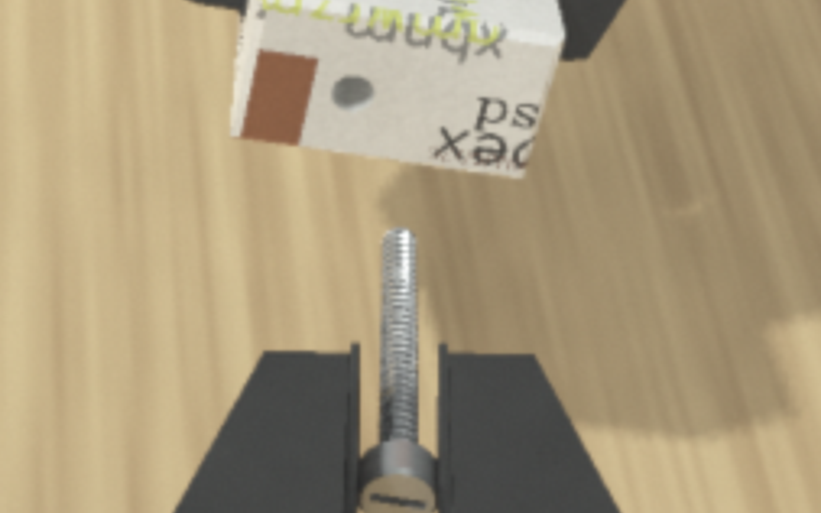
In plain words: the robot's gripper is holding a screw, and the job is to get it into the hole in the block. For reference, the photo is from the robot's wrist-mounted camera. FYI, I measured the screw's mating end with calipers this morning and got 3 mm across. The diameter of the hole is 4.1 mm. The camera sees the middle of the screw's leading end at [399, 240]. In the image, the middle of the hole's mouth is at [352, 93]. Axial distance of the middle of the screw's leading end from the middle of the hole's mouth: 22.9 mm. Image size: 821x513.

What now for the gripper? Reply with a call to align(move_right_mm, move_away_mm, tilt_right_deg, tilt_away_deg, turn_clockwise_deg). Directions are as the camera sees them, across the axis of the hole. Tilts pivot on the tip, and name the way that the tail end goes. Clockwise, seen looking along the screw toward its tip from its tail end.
align(-3.4, 1.5, 3, 0, 0)
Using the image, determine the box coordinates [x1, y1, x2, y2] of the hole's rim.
[331, 75, 374, 111]
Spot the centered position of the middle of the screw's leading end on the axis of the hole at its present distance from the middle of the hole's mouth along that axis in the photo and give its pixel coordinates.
[358, 257]
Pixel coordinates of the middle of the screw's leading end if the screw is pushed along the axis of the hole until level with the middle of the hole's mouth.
[387, 78]
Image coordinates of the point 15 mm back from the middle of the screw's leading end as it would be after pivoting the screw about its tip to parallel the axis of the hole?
[409, 375]
